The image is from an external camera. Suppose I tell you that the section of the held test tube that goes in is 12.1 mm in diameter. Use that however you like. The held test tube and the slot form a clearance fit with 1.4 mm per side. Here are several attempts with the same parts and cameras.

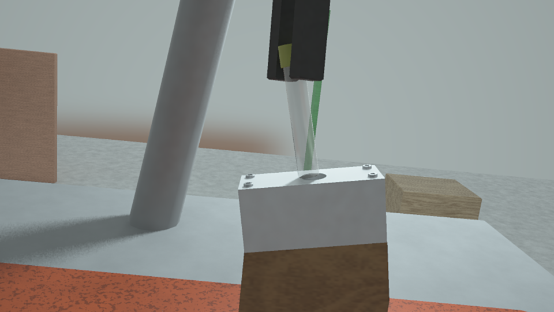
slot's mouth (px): (313, 176)
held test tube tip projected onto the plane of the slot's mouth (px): (308, 177)
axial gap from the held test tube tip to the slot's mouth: 0.8 mm

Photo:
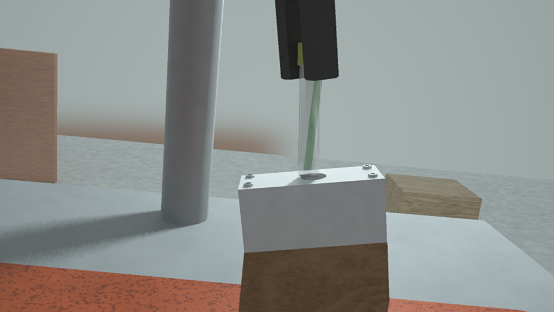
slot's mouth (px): (313, 176)
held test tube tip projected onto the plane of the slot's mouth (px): (308, 177)
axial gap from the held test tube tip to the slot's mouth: 0.9 mm

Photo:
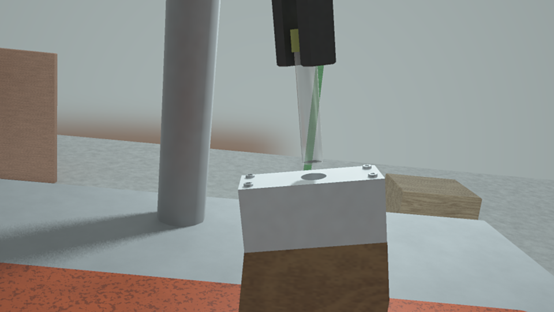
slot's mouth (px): (313, 176)
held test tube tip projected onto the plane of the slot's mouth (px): (313, 176)
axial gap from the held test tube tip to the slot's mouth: 8.3 mm

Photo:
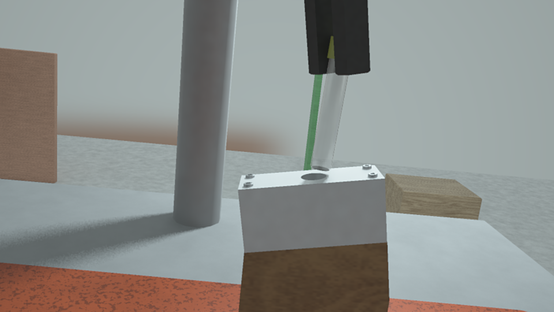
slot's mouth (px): (313, 176)
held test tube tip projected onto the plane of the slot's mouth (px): (320, 174)
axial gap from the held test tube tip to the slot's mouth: 3.6 mm

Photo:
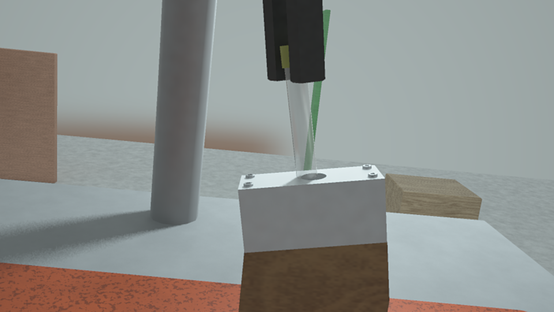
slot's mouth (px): (313, 176)
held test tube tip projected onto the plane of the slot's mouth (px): (307, 177)
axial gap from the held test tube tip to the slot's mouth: 0.4 mm

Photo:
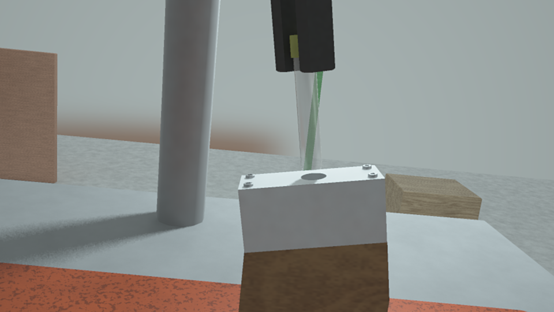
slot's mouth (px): (313, 176)
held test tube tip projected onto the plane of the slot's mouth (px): (312, 176)
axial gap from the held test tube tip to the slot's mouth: 5.3 mm

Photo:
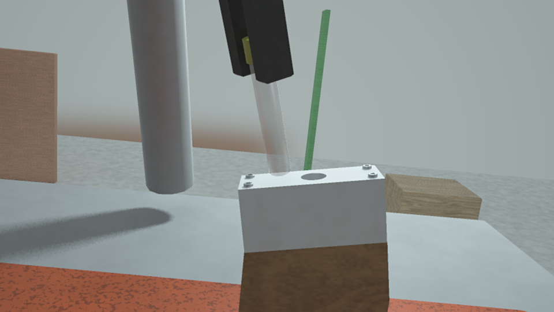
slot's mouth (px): (313, 176)
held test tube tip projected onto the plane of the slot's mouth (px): (281, 184)
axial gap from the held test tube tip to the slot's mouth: 7.4 mm

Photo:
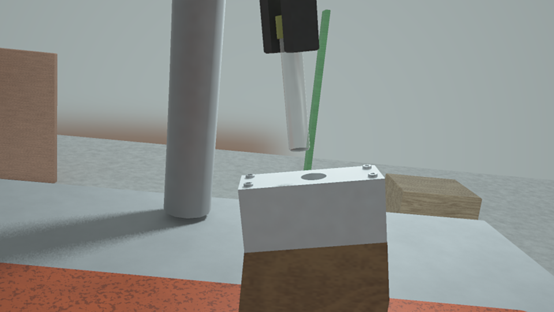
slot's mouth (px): (313, 176)
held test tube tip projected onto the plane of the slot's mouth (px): (301, 176)
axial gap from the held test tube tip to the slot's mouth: 16.0 mm
